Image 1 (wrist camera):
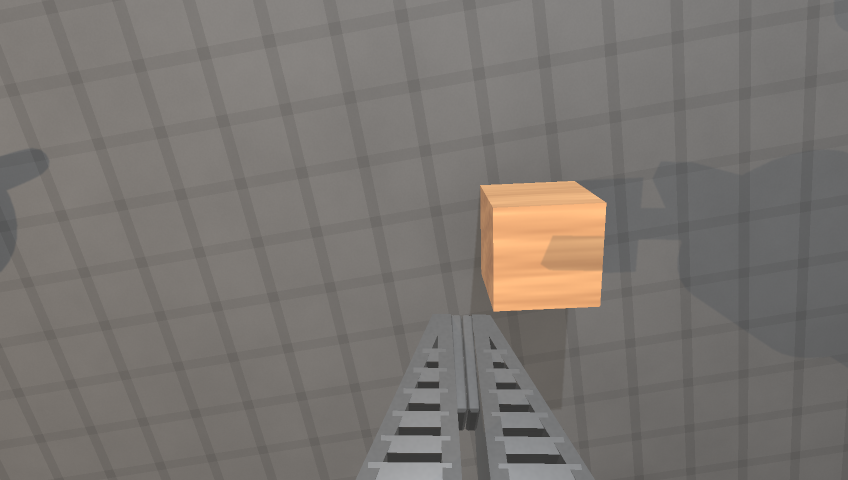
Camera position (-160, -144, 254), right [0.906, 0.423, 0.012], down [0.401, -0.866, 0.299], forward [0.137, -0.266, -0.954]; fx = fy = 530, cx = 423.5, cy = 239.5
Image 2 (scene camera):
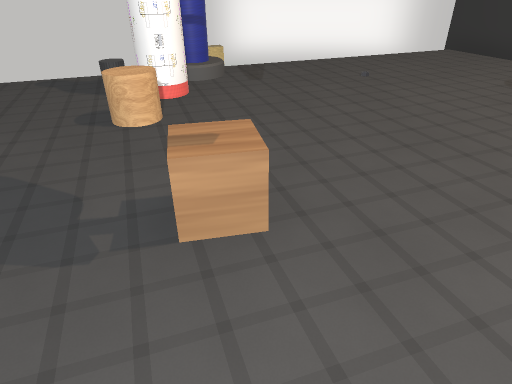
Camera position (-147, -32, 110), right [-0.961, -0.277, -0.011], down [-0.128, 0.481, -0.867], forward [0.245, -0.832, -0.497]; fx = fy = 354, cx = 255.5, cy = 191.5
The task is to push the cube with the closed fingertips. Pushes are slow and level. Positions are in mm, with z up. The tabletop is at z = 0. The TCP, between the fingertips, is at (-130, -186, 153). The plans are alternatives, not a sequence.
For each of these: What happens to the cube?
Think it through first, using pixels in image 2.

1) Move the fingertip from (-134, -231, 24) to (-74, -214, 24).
Center of mass: (217, 176)
Path: (328, 153) to (223, 154)
Looking along the push, its line passes 26 mm right of the center of mass.
Pushing on the right turns it counterclockwise.
Answer: It slides, and turns counterclockwise by about 35° (seen from above).

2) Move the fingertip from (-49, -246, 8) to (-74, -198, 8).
Center of mass: (217, 176)
Path: (208, 154) to (216, 190)
The line of the push goes through the center of mass.
That leaves almost no lever to turn it.
Answer: It slides along with almost no turn.

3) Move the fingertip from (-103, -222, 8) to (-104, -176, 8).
Center of mass: (217, 176)
Path: (274, 178) to (255, 218)
Looking along the push, its line passes 24 mm left of the center of mass.
Pushing on the left turns it clockwise.
Answer: It slides, and turns clockwise by about 40° (seen from above).
